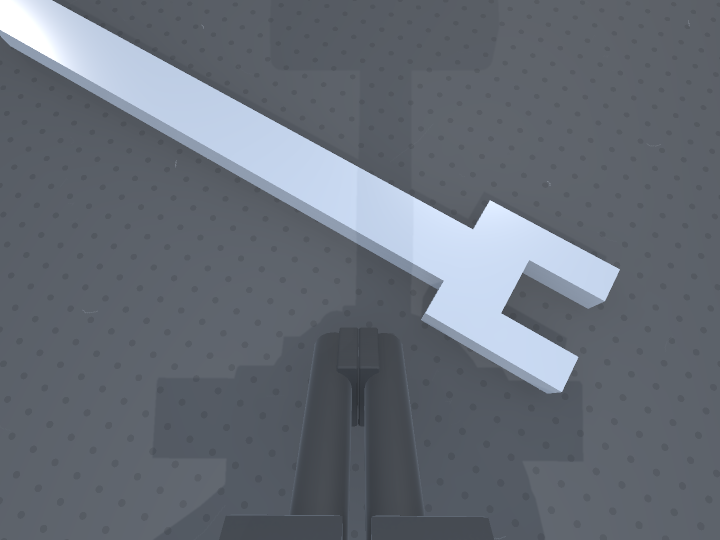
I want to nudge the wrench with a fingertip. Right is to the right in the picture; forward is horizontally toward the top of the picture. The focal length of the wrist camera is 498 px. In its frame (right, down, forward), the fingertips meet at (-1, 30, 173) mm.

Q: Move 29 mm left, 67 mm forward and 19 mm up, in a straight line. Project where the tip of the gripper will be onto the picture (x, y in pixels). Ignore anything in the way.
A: (274, 156)

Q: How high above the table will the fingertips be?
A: 28 mm

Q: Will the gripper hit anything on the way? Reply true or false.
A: false
